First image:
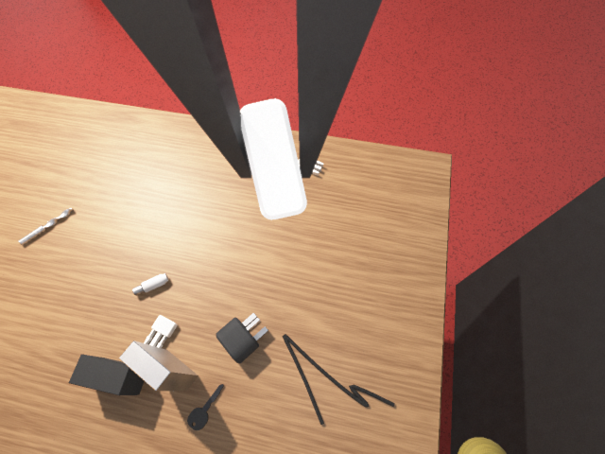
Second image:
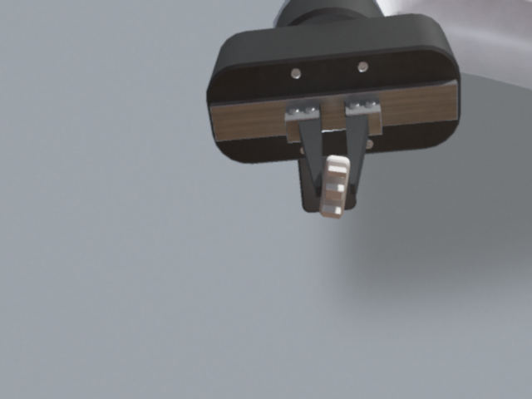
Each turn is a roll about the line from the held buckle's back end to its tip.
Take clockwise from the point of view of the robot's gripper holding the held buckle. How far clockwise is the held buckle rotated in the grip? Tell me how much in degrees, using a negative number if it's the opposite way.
-12.5
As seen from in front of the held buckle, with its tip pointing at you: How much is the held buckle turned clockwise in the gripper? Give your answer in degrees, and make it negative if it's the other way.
12.5
